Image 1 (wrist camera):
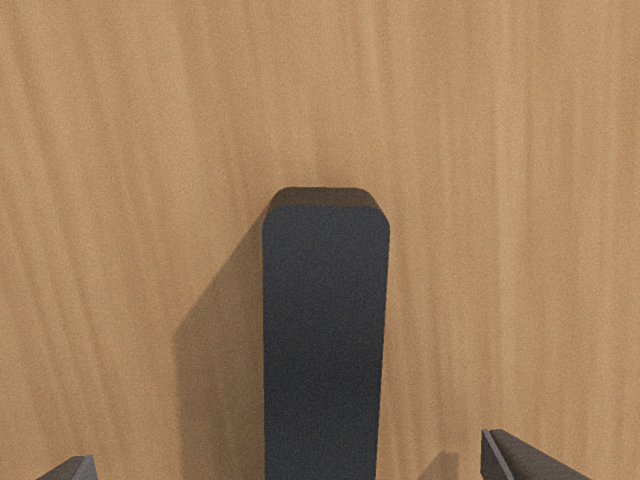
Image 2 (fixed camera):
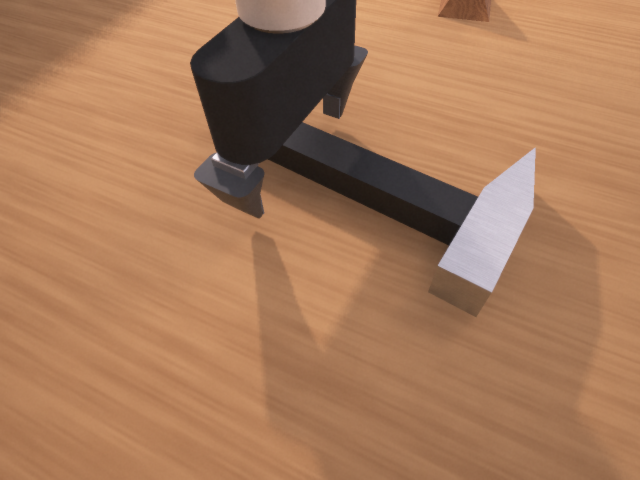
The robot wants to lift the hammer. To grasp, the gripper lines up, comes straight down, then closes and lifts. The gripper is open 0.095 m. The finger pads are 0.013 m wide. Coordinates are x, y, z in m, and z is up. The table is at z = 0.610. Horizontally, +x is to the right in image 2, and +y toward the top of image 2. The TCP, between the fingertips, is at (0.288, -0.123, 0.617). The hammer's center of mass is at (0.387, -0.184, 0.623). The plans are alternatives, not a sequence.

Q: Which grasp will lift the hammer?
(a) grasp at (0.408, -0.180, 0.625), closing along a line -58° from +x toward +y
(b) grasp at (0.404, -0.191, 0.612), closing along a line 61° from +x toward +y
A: (a)

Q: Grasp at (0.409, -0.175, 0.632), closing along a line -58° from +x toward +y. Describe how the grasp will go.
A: It's held firmly, and lifts cleanly.

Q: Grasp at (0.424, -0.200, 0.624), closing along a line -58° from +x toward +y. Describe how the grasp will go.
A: It's held firmly, and lifts cleanly.
